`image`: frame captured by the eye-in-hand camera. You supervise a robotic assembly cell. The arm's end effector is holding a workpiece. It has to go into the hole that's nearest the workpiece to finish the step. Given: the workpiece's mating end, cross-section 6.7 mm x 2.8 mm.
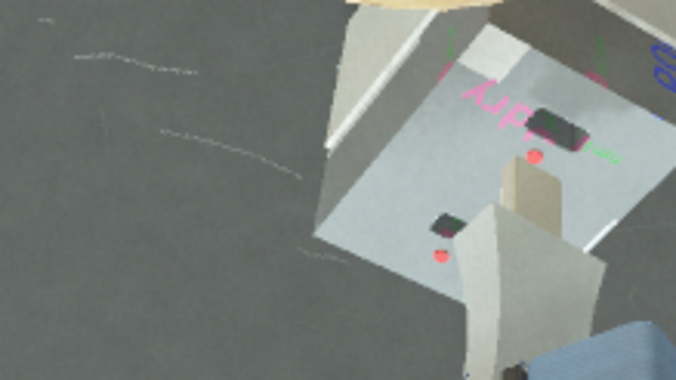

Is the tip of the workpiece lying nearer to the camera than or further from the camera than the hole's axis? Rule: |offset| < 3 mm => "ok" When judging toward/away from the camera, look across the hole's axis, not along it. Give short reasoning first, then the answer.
Tip at (531, 174), hole at (557, 131)
Gap along the axis ≈ 8.2 mm
Pushed straight in, it lands at (532, 126)
Its miss has a component of 4.6 px nearer to the camera
Scale that way ≈ 6.36 px/mm
Offset = 4.6 / 6.36 = 0.7 mm
=> ok
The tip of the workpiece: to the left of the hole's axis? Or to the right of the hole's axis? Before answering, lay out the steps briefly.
Tip at (531, 174), hole at (557, 131)
Gap along the axis ≈ 8.2 mm
Pushed straight in, it lands at (532, 126)
Its miss has a component of 25.3 px to the left
Scale that way ≈ 8.45 px/mm
Offset = 25.3 / 8.45 = 3.0 mm
=> left
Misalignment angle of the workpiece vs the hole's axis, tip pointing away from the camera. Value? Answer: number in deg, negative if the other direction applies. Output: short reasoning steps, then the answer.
Tip at (531, 174)
20 mm back along its center line: (529, 308)
If it were straight, that would be at (529, 308)
The difference has a component of 0.0 px nearer to the camera
At about 6.47 px/mm, that's 0.0 / 6.47 = 0.0 mm
Its rear end leans asin(0.0 / 20) = 0° that way
=> 0
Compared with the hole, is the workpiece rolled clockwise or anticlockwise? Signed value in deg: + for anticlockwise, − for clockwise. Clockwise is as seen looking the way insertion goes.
-3
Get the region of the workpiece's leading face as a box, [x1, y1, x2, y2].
[500, 153, 562, 194]
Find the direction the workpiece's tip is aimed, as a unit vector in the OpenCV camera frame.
[0.00, -0.67, 0.74]
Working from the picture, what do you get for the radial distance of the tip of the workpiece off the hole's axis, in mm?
3.1 mm
